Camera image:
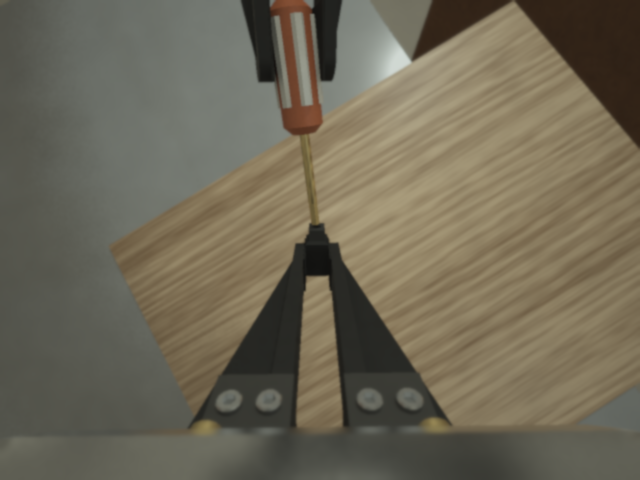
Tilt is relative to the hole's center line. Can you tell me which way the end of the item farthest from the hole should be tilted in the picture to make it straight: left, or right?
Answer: Right
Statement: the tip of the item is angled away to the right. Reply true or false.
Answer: true
